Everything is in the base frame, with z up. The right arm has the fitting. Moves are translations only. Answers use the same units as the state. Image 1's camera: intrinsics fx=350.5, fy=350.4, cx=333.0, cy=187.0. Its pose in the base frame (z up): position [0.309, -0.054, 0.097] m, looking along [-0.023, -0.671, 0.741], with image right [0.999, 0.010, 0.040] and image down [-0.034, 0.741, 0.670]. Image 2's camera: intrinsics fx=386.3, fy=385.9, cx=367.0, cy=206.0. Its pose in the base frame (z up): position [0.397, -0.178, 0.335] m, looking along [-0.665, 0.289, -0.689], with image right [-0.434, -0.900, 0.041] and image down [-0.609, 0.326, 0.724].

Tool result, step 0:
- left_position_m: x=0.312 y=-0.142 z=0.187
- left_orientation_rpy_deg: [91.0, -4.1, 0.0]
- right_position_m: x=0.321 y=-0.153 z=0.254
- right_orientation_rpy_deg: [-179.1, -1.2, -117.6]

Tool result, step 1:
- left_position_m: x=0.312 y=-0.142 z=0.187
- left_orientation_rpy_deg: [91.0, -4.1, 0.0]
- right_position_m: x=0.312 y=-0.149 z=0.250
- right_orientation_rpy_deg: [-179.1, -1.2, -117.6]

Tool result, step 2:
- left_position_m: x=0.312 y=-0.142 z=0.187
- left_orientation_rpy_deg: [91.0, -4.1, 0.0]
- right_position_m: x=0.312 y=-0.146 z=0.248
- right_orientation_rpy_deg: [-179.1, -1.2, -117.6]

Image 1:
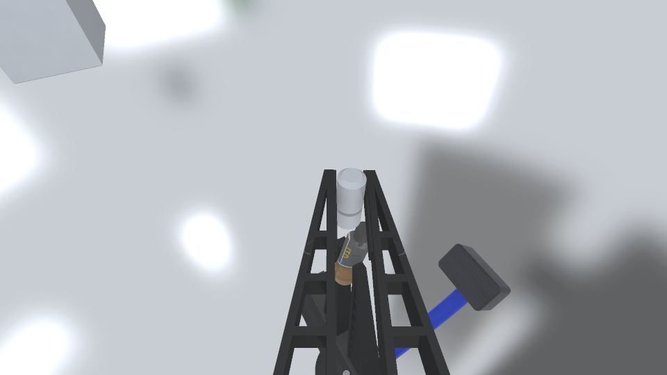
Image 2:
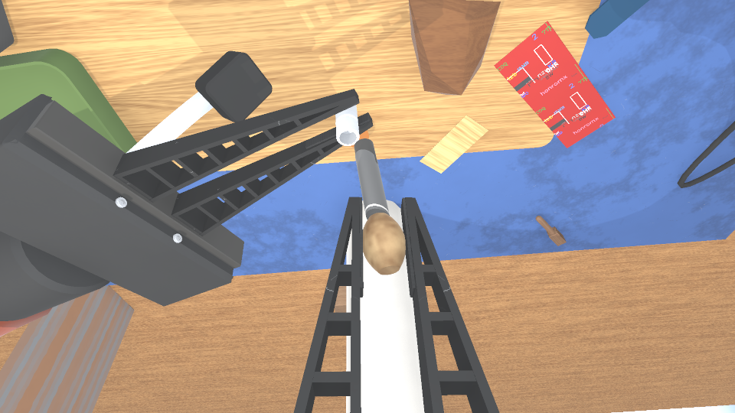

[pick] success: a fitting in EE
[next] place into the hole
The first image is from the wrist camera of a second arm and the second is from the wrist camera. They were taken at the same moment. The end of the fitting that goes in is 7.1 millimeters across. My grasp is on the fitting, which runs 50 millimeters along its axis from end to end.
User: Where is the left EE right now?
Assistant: x=0.312 y=-0.142 z=0.187
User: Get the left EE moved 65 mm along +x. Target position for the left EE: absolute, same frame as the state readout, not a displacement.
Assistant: x=0.377 y=-0.142 z=0.187
